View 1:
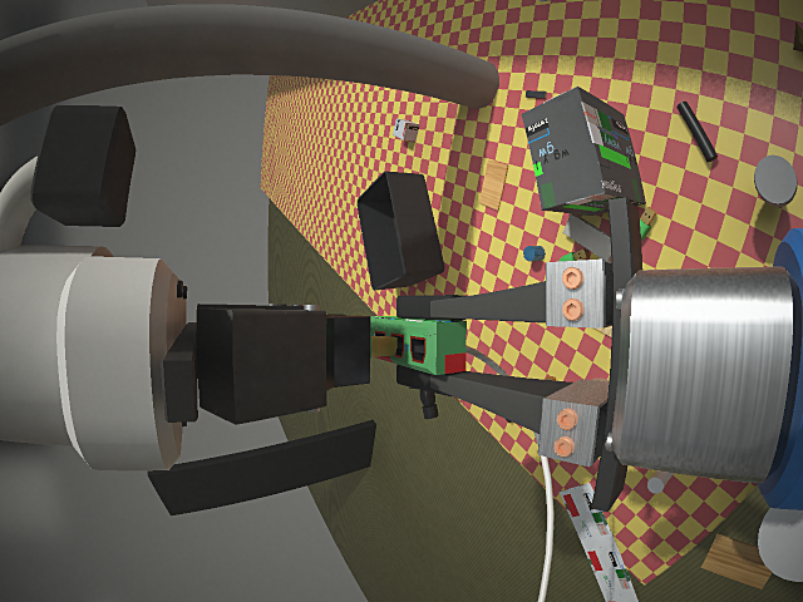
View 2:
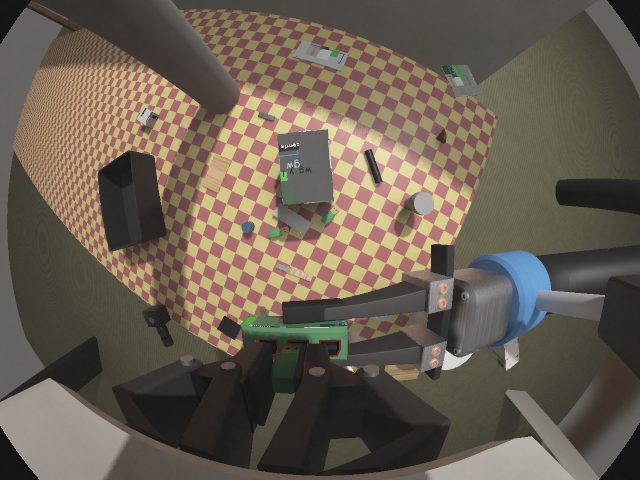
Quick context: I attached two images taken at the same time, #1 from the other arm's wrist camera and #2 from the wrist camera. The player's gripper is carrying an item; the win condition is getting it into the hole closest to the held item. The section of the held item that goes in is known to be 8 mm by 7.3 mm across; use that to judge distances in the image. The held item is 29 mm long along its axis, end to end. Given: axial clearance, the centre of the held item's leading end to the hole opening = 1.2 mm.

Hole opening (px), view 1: (397, 345)
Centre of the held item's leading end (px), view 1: (392, 345)
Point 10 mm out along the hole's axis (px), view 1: (375, 347)
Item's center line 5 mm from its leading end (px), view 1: (381, 346)
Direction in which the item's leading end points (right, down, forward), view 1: [0.86, 0.02, 0.52]
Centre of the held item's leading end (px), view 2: (294, 349)
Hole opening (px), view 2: (298, 348)
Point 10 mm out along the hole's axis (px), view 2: (295, 359)
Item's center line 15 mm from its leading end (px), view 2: (289, 366)
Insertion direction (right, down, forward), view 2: [0.04, -0.02, 1.00]
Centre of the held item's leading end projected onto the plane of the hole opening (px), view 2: (294, 348)
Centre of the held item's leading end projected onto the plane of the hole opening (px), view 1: (395, 345)

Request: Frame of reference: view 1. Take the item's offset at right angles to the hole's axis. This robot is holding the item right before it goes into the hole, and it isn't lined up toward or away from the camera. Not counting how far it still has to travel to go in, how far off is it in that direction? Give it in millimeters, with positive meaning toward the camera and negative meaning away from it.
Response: -2.0 mm

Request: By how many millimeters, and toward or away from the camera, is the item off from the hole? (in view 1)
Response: 2.0 mm away from the camera.

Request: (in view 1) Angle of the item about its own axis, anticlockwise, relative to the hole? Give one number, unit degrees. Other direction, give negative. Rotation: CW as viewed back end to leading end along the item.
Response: 0
